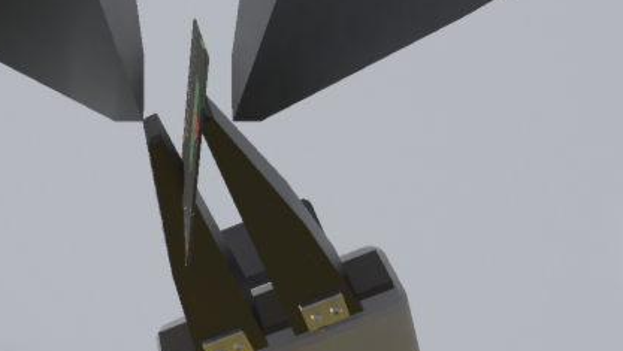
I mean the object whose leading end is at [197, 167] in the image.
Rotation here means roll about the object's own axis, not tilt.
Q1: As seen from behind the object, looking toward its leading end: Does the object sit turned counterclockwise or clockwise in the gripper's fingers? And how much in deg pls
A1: counterclockwise, 28°
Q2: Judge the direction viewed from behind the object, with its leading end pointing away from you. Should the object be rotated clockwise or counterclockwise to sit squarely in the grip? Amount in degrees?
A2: clockwise, 28°
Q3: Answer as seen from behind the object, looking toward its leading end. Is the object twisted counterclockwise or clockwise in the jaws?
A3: counterclockwise
